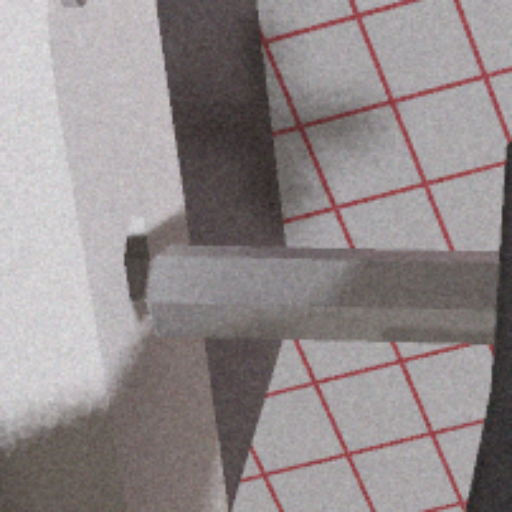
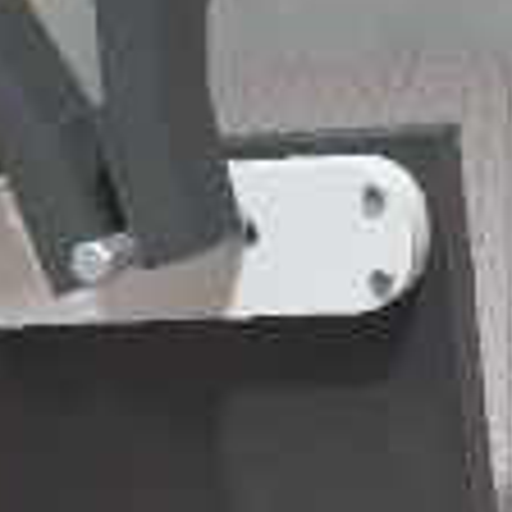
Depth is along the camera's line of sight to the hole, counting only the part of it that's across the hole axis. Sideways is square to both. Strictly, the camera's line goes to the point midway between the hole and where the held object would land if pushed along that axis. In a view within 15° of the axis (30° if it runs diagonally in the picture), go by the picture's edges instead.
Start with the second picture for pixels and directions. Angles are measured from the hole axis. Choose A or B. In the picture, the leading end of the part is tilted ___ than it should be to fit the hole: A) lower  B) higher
A
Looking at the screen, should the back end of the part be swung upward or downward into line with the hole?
downward
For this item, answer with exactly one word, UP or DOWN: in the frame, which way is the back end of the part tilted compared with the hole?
UP
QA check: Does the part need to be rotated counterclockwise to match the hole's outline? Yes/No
No
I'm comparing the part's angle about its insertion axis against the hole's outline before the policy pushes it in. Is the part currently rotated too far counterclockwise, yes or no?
Yes.
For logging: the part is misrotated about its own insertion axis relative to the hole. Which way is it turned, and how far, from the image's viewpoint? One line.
counterclockwise 12 degrees
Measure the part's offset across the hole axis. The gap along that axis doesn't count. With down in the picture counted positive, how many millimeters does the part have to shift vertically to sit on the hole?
3.7 mm
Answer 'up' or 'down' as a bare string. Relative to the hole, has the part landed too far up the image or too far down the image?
up
